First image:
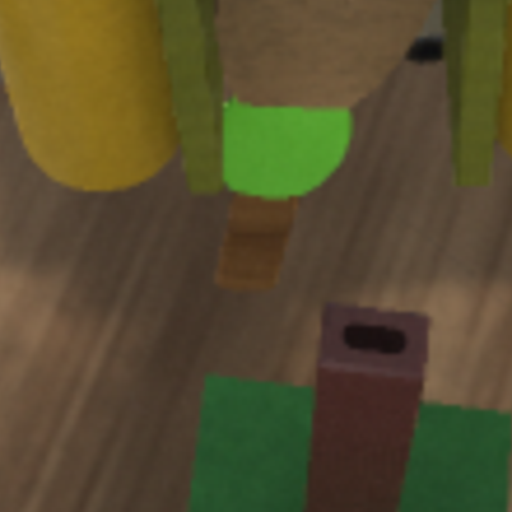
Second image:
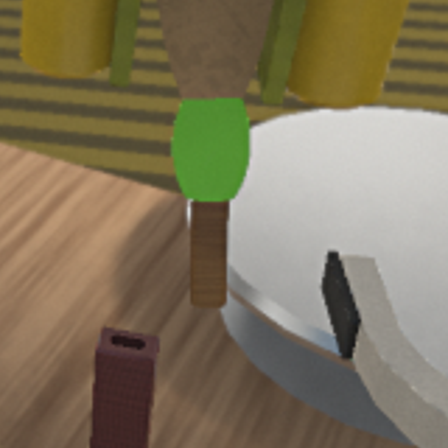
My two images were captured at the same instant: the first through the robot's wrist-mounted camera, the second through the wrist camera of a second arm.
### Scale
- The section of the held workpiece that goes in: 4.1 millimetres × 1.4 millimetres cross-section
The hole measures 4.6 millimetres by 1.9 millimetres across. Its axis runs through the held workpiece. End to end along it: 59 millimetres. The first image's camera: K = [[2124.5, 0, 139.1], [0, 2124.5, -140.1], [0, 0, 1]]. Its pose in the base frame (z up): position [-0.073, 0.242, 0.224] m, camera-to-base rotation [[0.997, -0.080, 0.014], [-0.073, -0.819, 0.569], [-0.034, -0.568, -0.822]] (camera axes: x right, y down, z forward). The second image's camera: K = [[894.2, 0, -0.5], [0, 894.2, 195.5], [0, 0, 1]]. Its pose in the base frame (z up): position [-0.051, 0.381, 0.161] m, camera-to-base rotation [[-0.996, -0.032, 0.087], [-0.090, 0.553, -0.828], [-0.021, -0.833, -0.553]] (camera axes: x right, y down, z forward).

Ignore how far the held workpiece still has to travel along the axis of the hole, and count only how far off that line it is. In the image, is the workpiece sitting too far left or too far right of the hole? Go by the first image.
Left
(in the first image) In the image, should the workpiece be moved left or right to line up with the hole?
Right
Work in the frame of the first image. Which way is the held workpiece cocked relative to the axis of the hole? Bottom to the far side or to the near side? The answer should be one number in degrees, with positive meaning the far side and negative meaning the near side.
0
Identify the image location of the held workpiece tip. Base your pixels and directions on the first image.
(245, 280)
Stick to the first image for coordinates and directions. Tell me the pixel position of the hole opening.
(374, 338)
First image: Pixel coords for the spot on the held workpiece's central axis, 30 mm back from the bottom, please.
(298, 65)
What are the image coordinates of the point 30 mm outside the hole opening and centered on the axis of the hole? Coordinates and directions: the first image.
(403, 139)
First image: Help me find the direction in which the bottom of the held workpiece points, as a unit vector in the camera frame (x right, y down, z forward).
[-0.05, 0.56, 0.83]
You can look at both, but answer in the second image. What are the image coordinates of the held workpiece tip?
(208, 304)
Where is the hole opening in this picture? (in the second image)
(127, 342)
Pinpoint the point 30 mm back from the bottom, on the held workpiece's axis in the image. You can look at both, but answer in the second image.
(212, 69)
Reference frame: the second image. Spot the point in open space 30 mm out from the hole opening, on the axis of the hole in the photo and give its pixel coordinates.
(144, 131)
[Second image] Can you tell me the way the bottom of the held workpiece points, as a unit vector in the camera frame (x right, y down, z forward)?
[0.11, 0.84, 0.53]
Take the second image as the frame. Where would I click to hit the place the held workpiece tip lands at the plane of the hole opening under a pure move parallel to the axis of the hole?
(201, 354)
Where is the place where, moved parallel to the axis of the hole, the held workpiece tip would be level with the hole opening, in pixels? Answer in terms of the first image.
(245, 327)
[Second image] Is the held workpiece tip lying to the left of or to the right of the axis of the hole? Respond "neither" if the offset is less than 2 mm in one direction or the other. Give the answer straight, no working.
Right
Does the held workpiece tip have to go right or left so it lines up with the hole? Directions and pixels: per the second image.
Left
